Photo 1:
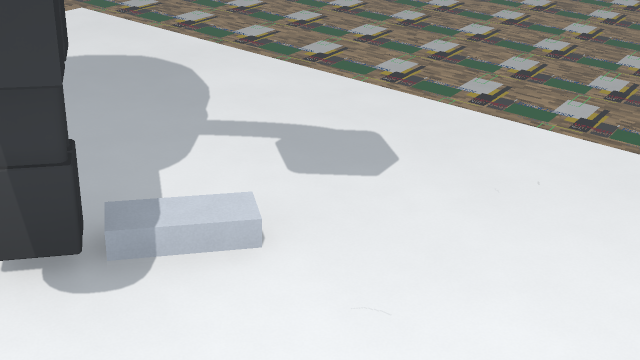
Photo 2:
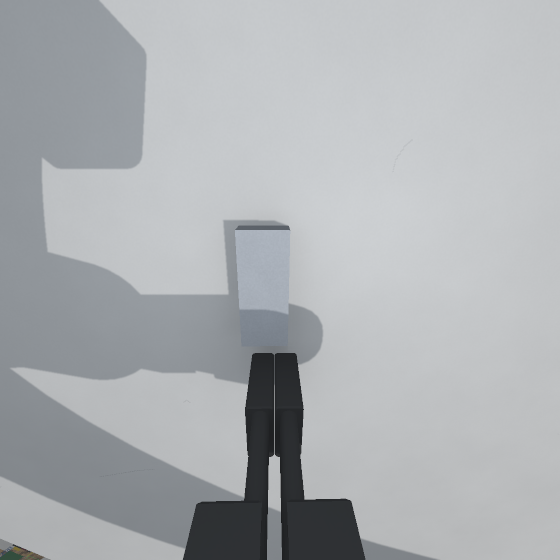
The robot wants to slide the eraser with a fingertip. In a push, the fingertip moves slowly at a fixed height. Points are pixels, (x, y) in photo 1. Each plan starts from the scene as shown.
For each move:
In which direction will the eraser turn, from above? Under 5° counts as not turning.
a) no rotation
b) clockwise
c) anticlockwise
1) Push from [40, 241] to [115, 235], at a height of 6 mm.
a
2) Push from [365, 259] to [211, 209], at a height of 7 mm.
c
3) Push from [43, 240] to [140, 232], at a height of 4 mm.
a
